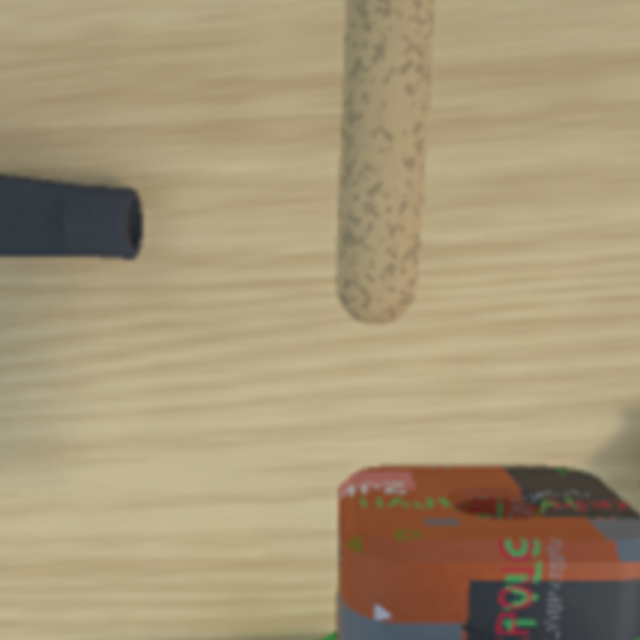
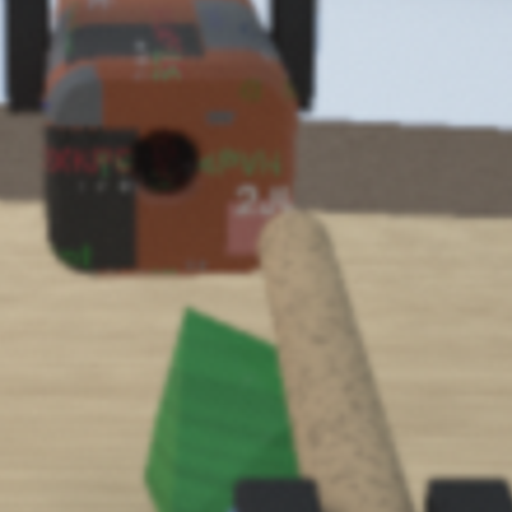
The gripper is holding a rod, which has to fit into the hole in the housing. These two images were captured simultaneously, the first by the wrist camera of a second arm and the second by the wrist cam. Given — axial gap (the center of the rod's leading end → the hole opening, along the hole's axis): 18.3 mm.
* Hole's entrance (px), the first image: (499, 502)
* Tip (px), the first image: (374, 324)
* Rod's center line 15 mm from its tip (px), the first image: (382, 163)
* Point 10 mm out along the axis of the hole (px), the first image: (504, 408)
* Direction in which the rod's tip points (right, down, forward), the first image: [-0.04, 0.96, 0.27]
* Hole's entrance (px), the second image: (164, 165)
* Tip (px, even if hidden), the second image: (291, 231)
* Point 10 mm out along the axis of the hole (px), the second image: (168, 197)
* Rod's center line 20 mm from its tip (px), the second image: (313, 319)
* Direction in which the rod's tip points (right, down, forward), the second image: [-0.02, -0.35, 0.94]
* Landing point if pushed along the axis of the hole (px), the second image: (270, 170)
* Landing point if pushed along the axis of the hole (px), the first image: (371, 499)
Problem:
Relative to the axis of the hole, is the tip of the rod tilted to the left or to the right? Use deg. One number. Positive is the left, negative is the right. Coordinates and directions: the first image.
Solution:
2
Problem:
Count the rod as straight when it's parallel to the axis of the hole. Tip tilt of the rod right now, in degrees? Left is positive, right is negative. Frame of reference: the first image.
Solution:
+2°
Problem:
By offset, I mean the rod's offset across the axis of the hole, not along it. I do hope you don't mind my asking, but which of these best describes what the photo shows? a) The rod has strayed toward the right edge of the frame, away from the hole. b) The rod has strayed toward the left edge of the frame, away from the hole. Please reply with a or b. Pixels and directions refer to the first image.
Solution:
b
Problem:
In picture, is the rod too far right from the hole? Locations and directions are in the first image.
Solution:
No
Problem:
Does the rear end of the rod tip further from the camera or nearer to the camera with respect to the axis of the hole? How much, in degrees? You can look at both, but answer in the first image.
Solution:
1° further
